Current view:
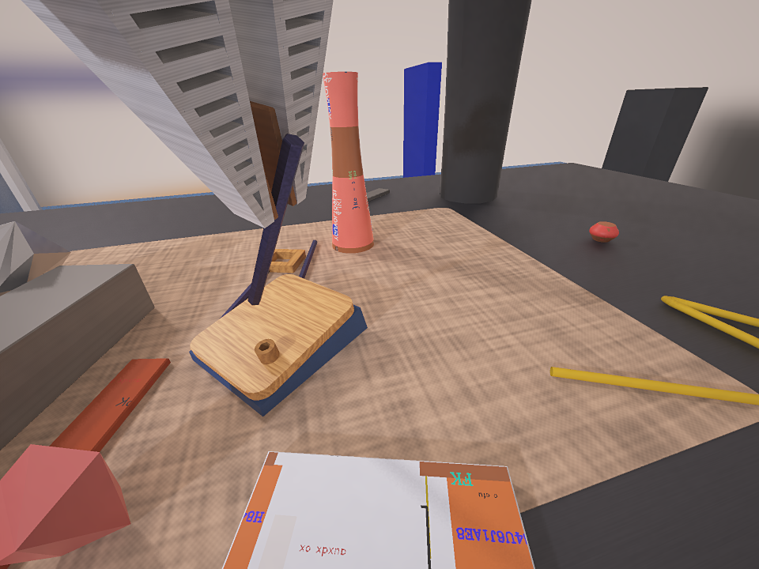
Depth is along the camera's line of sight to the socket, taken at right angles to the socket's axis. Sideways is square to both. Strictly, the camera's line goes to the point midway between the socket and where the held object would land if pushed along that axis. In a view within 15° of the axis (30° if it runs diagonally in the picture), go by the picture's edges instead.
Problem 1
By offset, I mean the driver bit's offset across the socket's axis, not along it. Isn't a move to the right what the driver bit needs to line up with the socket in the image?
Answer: No
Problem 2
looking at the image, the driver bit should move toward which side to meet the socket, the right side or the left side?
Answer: the left side
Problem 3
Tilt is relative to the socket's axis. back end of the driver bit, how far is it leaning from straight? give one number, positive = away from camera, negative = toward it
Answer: -31°
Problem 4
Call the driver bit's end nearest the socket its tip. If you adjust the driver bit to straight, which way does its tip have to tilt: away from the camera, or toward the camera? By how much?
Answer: Toward the camera, 31 degrees
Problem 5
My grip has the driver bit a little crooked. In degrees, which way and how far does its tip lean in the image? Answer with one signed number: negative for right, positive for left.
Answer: 18°
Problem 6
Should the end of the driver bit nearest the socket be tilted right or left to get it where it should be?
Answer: right
